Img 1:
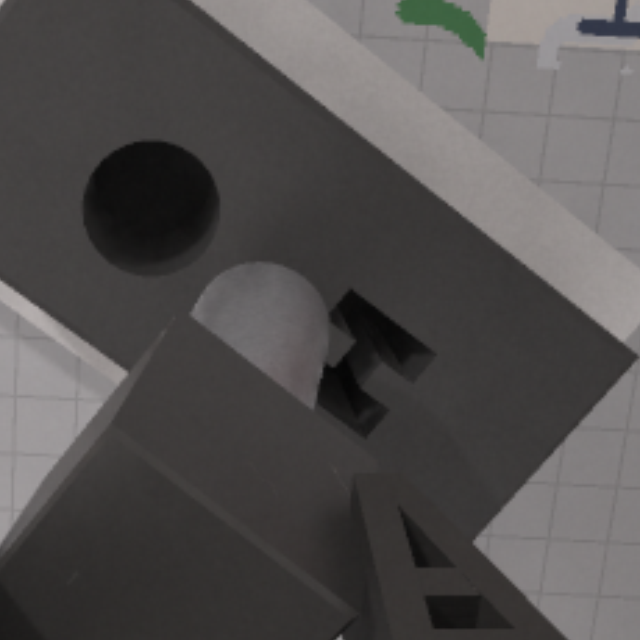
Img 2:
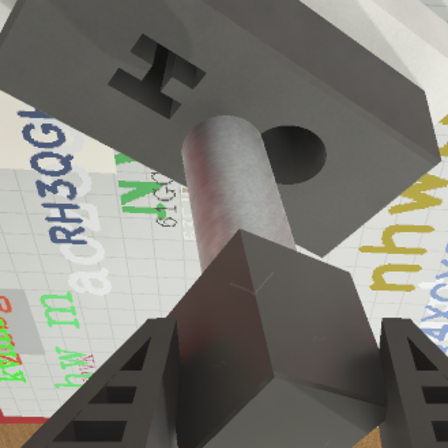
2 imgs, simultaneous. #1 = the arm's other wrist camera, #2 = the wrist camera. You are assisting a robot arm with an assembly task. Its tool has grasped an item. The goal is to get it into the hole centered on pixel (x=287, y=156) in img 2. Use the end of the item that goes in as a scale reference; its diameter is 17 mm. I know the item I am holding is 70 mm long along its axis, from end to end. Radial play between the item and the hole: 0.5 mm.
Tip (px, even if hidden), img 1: (263, 323)
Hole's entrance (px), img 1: (151, 209)
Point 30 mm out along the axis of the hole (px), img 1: (148, 259)
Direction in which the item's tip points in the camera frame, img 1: [0.20, -0.32, 0.93]
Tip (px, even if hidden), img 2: (221, 144)
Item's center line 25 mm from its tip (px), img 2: (240, 223)
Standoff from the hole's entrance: 0.011 m
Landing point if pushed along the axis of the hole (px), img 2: (224, 113)
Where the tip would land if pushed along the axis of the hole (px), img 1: (257, 301)
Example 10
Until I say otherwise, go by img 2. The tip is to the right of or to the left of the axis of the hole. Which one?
Left
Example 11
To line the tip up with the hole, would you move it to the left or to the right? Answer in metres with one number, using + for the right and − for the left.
0.015
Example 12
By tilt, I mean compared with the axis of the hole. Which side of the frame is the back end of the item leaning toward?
Right
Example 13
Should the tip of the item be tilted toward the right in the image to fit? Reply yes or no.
yes
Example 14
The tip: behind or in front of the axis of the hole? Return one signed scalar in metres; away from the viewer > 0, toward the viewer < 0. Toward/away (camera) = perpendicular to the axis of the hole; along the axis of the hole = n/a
-0.012
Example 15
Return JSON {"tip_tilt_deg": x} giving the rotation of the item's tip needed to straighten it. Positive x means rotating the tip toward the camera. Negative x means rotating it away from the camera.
{"tip_tilt_deg": 4}
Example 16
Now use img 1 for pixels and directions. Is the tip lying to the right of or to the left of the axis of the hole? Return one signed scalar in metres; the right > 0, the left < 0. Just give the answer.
0.014
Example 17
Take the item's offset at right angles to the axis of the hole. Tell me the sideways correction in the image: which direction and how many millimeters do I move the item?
Left, 14 mm
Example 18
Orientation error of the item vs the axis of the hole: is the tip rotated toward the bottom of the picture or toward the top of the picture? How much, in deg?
3 degrees up
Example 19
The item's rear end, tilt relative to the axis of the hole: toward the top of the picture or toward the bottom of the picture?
Down
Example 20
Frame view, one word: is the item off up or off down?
down
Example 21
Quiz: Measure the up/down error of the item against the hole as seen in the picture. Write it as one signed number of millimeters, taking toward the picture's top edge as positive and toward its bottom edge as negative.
-12 mm
